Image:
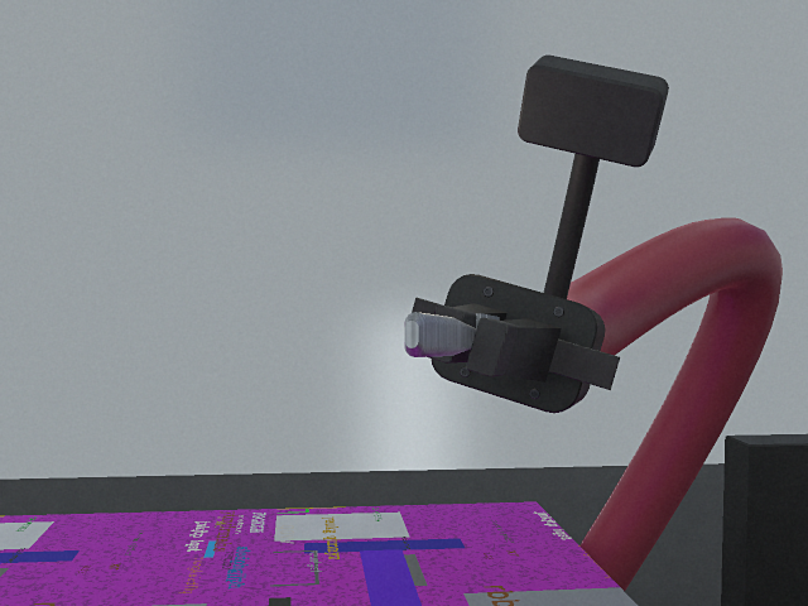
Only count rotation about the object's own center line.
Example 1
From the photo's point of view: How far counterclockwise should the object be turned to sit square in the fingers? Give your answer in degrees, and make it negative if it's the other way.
-16.3
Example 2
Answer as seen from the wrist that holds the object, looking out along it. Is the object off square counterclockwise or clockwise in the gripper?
Clockwise
